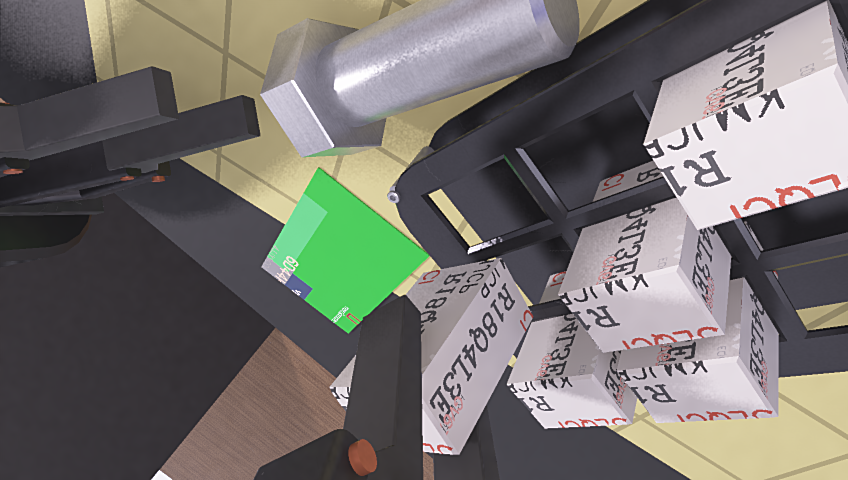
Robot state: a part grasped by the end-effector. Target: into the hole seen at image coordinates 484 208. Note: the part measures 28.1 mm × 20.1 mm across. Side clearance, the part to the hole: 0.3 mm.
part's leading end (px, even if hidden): [477, 292]
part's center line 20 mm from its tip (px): [446, 338]
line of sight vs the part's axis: 47°
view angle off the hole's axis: 43°

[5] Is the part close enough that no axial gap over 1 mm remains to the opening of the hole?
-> no
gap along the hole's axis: 10.4 mm
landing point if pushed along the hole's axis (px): [489, 268]
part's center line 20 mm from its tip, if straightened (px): [450, 344]
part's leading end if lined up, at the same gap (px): [470, 231]

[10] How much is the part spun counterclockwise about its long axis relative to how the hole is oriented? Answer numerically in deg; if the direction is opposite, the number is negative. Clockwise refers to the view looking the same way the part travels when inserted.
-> -7

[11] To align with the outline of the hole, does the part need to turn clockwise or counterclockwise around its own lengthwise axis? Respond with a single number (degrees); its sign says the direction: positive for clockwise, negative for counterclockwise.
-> -7

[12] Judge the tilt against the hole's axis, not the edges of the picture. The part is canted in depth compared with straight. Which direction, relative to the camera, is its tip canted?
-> Away from the camera

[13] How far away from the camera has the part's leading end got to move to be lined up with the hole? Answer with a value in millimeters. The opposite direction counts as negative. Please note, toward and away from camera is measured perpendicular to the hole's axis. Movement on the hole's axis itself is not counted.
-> -20.4

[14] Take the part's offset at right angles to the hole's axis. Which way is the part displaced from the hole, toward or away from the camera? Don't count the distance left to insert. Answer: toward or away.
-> away

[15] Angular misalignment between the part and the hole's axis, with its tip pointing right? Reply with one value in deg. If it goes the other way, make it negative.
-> 5

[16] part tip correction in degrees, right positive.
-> -5

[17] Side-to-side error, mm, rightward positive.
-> 9.6 mm

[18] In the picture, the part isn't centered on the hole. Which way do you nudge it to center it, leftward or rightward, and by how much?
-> Leftward, 9.6 mm
